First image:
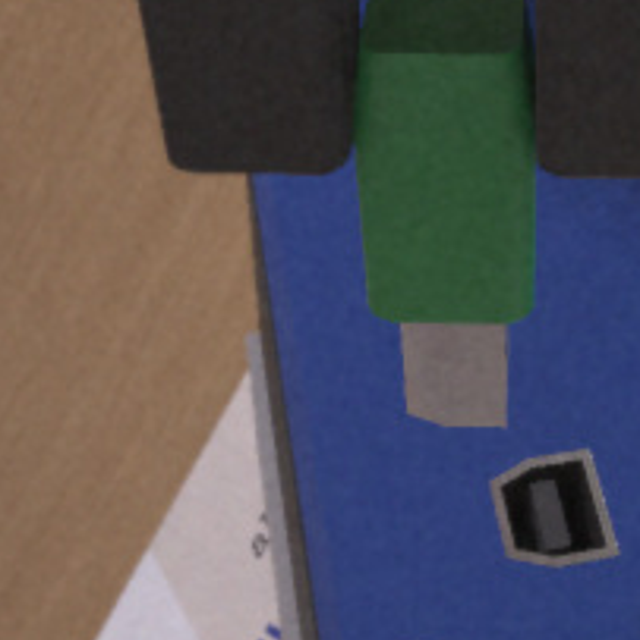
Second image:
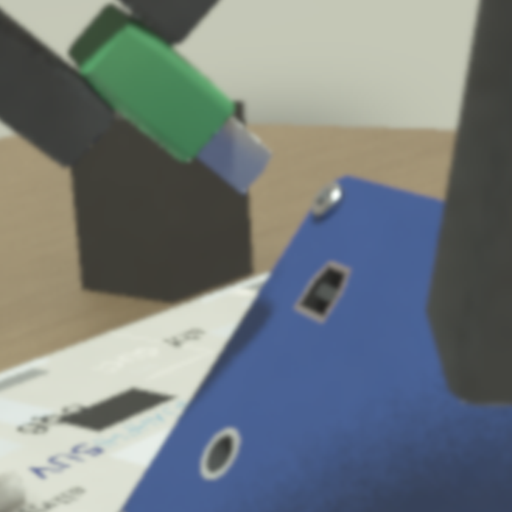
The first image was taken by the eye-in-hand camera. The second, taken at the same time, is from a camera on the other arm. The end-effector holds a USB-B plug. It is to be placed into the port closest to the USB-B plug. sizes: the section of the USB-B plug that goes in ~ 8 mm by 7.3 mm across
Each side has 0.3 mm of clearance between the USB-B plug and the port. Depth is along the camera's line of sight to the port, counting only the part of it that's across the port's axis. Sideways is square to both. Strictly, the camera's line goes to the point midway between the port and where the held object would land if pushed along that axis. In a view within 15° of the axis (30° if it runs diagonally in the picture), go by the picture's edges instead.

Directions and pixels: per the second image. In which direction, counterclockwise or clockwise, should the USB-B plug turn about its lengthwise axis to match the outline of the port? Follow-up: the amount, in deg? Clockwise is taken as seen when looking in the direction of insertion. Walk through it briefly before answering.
Across its leading end, its midline runs from (233, 182) to (266, 147)
Matched to the port, that would run from (236, 184) to (263, 145)
So it's rolled about 15° clockwise
So: 15° counterclockwise
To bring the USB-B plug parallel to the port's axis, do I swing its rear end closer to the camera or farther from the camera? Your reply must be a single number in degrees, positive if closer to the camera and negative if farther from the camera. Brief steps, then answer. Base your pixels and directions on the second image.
If it were straight, the USB-B plug would be seen about 66° from end-on
It's seen about 54° from end-on
Its rear end leans 66 - 54 = 12° closer to the camera, so its leading end points farther from the camera
So: -12
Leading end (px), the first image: (458, 387)
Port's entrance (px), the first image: (551, 510)
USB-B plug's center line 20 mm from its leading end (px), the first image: (450, 184)
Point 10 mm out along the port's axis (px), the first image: (563, 455)
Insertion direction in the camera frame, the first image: [-0.08, 0.66, 0.75]
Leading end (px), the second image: (249, 165)
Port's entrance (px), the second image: (324, 290)
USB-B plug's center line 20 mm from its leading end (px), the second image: (163, 93)
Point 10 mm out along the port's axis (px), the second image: (278, 259)
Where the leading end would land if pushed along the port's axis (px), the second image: (357, 240)
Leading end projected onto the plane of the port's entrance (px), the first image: (444, 523)
